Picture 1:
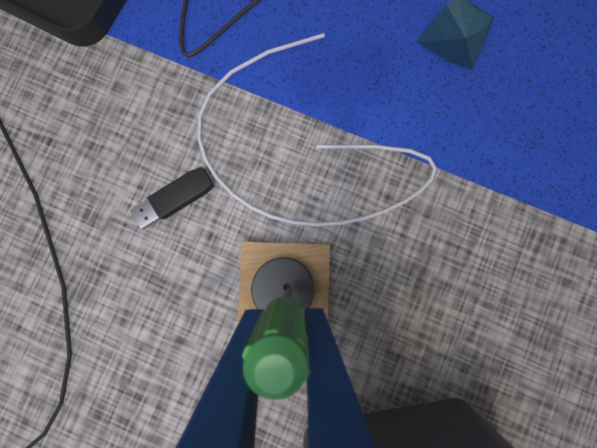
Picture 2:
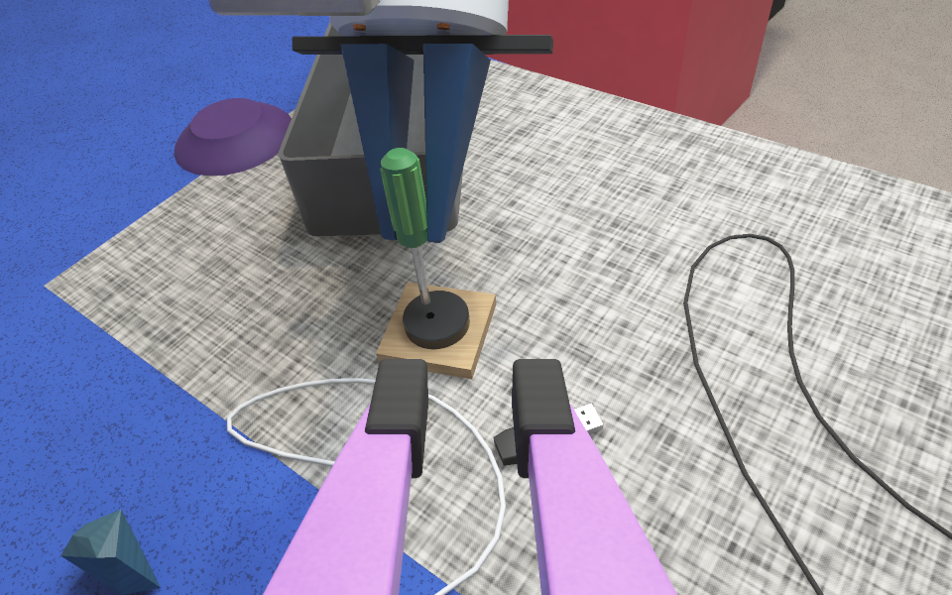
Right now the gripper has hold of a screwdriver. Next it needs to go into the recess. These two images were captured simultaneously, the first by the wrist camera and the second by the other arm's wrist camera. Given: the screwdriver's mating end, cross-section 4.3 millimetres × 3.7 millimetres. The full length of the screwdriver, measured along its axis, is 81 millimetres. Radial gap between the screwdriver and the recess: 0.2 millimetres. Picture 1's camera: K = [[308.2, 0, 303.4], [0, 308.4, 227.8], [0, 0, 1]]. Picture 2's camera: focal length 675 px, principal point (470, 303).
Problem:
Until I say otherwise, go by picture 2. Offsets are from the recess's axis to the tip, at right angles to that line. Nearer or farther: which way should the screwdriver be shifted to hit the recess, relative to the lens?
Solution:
Nearer
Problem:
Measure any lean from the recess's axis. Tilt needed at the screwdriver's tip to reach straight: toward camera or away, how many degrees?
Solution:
Away, 5.8°
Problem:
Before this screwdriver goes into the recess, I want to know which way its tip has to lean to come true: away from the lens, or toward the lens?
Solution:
Away from the lens
